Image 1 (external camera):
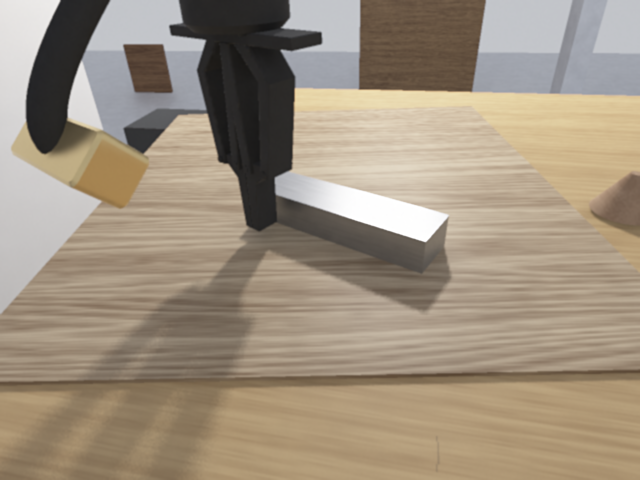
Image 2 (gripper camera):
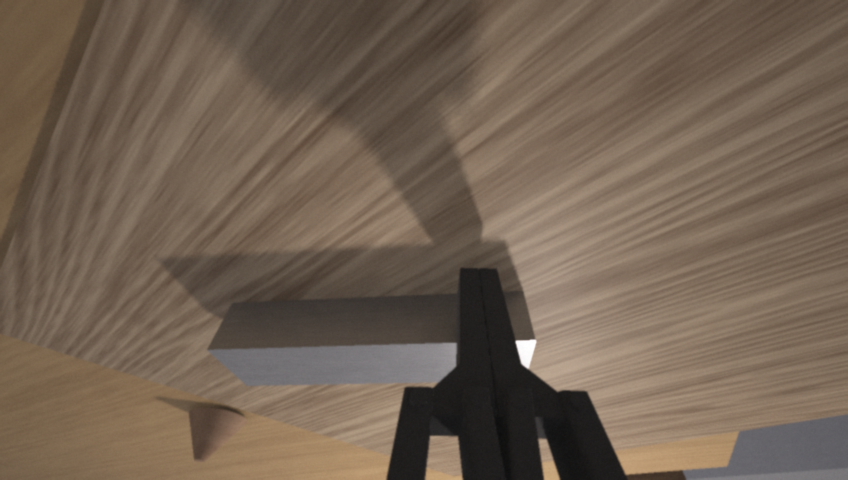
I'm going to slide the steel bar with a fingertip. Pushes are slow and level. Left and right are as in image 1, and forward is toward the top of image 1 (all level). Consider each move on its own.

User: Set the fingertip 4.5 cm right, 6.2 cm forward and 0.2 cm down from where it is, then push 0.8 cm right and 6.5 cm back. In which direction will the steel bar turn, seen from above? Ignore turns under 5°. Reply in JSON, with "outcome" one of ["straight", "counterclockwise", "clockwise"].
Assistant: {"outcome": "counterclockwise"}

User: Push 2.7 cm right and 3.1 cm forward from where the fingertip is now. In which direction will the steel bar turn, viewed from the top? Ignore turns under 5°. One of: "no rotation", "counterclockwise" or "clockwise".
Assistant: clockwise

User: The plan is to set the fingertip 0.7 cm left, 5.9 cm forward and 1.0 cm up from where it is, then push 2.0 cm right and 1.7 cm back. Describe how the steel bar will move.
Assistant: It slides along with almost no turn.

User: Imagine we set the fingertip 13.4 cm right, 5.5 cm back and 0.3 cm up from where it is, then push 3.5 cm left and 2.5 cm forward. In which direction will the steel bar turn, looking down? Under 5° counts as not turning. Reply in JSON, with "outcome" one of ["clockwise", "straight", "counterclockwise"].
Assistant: {"outcome": "straight"}

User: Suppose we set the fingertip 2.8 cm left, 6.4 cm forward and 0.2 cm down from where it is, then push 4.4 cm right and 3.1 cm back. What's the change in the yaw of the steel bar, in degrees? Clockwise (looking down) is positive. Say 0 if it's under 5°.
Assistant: 0

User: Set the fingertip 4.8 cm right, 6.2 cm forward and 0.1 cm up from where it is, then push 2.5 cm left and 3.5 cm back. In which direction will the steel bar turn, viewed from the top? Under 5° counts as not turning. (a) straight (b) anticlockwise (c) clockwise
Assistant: b

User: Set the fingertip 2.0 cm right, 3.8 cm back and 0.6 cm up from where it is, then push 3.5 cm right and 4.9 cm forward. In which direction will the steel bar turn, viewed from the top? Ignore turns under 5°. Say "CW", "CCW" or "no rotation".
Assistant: CW

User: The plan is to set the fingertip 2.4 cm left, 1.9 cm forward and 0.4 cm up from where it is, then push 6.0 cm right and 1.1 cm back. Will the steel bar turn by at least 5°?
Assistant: Yes.

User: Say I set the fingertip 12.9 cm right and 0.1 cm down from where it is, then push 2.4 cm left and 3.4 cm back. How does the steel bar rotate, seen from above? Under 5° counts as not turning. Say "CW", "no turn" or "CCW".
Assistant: CW

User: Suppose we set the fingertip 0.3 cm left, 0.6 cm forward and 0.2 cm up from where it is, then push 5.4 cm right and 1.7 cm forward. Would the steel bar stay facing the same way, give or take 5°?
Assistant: No.
